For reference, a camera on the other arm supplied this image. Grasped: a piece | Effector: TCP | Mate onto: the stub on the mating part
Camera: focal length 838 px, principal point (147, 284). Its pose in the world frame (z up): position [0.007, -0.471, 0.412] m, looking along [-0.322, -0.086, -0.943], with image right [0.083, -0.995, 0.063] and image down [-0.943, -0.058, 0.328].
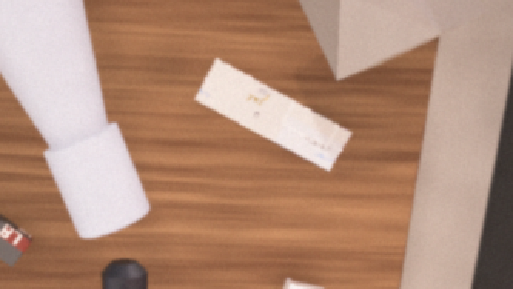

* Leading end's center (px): (115, 222)
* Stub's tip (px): (124, 261)
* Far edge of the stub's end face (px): (123, 258)
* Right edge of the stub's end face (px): (136, 261)
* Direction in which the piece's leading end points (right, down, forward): [0.36, 0.88, 0.30]
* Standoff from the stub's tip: 8 mm
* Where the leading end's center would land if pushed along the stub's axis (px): (116, 263)

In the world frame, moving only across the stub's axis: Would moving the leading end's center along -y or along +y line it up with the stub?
-y

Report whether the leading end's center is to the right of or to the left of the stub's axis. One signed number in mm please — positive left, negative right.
+1

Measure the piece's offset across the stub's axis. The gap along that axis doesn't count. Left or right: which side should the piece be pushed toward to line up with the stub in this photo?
right

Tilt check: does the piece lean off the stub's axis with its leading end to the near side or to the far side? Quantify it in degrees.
Far side, 1°

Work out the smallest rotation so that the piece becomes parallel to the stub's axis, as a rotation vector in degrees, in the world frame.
[-1, 0, -20]

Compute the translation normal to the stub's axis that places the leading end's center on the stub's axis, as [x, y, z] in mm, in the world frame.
[0.1, -1.4, -1.2]

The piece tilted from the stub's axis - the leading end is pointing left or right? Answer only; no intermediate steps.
Right

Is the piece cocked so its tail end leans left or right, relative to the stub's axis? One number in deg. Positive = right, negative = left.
-20

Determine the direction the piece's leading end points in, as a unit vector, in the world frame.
[-0.90, -0.44, 0.03]
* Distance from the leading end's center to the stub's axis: 2 mm
